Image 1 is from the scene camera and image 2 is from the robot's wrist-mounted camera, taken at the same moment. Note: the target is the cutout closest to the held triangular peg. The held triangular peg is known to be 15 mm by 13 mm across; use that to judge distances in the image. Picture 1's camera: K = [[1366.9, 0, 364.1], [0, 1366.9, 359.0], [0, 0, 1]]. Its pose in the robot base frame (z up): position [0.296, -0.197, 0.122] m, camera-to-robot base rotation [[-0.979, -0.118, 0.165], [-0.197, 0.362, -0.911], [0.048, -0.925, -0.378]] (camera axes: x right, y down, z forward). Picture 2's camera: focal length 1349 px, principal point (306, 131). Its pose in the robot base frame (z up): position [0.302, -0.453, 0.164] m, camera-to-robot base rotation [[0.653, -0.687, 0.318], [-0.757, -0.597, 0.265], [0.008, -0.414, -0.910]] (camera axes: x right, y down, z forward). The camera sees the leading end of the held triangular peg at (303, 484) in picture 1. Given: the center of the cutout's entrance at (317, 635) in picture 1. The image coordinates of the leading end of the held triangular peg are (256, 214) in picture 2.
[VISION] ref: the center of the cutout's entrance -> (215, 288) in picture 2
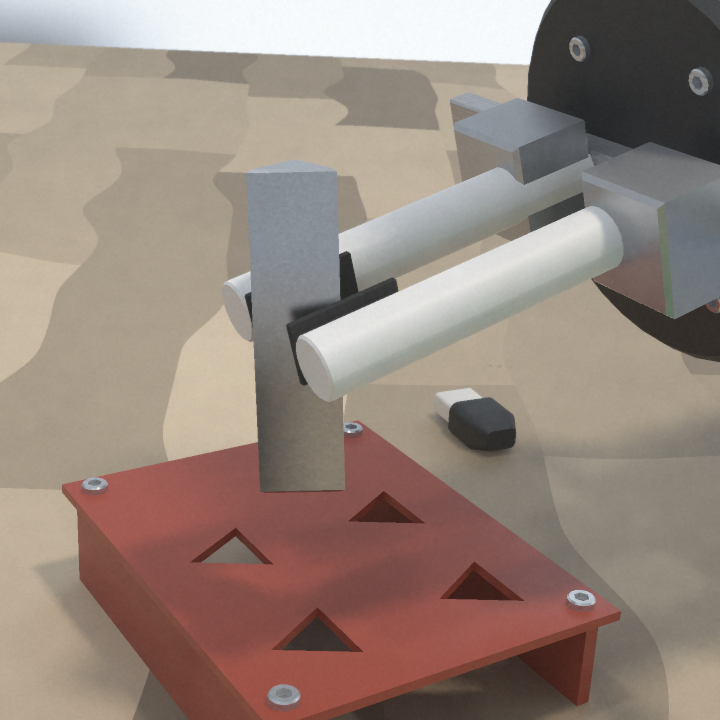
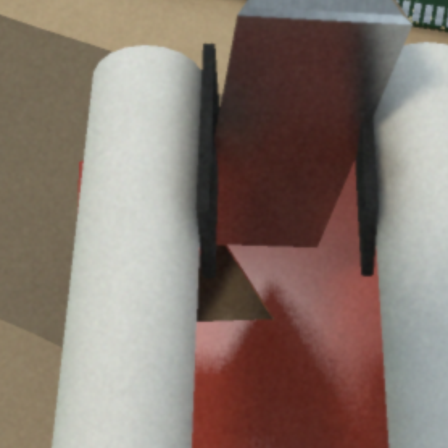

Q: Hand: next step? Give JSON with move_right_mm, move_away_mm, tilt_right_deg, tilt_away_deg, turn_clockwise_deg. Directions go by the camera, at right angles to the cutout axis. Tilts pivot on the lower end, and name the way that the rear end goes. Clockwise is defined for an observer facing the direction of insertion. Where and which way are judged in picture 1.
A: {"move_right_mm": 3.6, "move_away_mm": -5.5, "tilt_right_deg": 4, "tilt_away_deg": -6, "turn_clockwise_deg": -1}
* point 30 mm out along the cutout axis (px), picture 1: (323, 490)
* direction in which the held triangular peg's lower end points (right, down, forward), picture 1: [0.02, 0.96, 0.27]
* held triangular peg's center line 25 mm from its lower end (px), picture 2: (280, 129)
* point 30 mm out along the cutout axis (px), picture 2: (202, 212)
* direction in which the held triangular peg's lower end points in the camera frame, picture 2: [-0.14, 0.41, 0.90]
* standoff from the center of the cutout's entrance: 28 mm
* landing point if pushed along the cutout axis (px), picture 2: (261, 285)
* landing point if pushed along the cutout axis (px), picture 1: (298, 618)
